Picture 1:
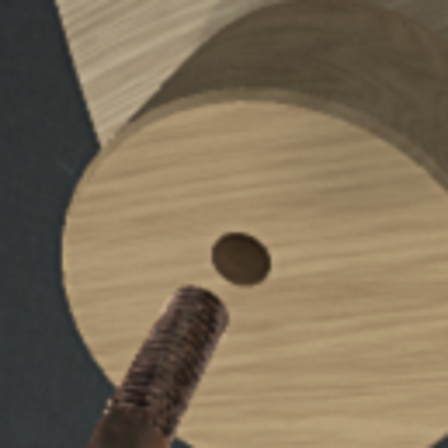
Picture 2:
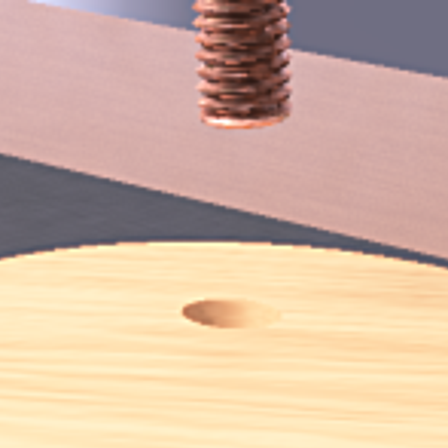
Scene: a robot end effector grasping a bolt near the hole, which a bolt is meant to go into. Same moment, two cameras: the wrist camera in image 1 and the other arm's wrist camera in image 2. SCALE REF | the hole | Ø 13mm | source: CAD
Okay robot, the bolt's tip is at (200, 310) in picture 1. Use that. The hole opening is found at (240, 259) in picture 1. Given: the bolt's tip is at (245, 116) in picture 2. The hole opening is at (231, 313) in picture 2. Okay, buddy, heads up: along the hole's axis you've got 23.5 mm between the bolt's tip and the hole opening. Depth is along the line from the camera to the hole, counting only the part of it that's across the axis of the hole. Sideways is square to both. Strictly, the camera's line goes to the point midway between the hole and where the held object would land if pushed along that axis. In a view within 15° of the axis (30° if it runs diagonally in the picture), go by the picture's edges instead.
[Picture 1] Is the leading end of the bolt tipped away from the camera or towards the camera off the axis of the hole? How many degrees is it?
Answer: 5° towards
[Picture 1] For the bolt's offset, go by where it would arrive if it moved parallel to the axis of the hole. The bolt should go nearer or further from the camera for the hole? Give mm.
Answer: Further, 3.7 mm.
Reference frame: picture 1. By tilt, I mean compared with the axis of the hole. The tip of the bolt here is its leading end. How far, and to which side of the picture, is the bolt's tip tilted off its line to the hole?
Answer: 2° to the right
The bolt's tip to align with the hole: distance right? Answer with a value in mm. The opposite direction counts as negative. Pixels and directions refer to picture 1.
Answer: 2.8
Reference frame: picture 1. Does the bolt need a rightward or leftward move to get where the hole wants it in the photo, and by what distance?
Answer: Rightward, 2.8 mm
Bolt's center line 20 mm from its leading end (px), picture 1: (157, 388)
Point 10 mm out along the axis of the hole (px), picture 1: (227, 288)
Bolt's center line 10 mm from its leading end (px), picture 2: (242, 33)
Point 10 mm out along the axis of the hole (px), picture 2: (236, 235)
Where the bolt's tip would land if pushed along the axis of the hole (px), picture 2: (235, 303)
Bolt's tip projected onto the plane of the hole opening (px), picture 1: (235, 240)
